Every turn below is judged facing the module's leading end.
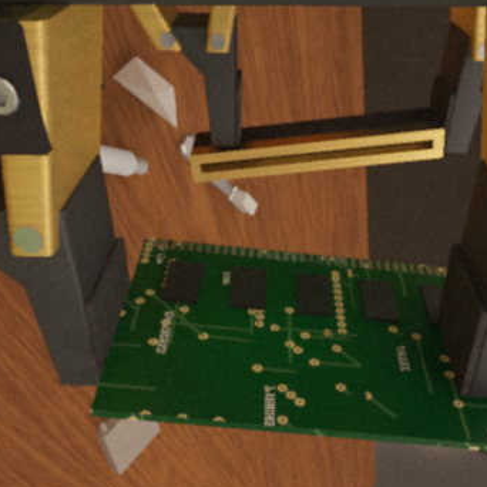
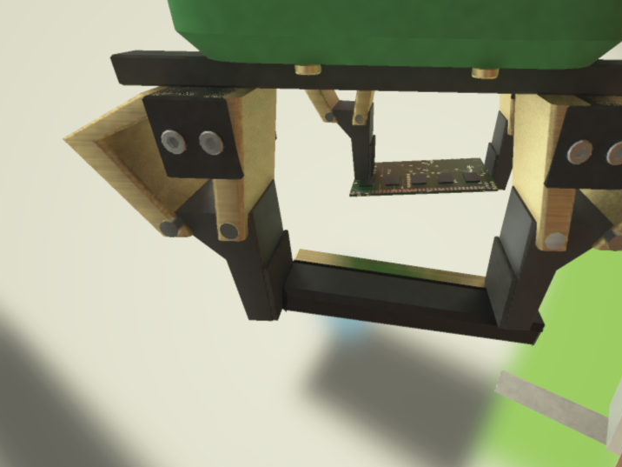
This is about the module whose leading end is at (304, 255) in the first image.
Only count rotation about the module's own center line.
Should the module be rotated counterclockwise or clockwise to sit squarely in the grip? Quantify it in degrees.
Clockwise, 6°
